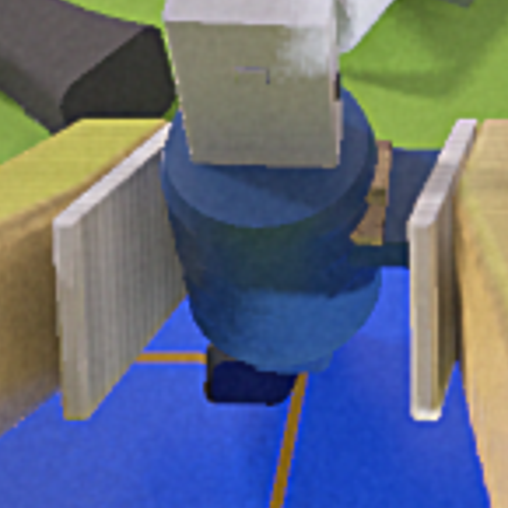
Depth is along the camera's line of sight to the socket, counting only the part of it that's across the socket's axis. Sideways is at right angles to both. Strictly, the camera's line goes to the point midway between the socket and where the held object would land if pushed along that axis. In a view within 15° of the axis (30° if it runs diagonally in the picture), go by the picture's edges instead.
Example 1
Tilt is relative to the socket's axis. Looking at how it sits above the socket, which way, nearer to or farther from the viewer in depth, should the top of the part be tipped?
Away from the viewer
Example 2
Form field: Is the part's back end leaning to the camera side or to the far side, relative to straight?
The back end leans 8° to the camera side.
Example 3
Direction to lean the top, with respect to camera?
Away from the camera.
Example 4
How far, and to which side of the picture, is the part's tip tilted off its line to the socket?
2° to the left
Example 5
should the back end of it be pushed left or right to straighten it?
left
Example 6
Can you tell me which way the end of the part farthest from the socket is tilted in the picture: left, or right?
Right
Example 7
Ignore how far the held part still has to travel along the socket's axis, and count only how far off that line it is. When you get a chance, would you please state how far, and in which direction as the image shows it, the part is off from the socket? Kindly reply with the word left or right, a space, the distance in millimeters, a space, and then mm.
right 4 mm
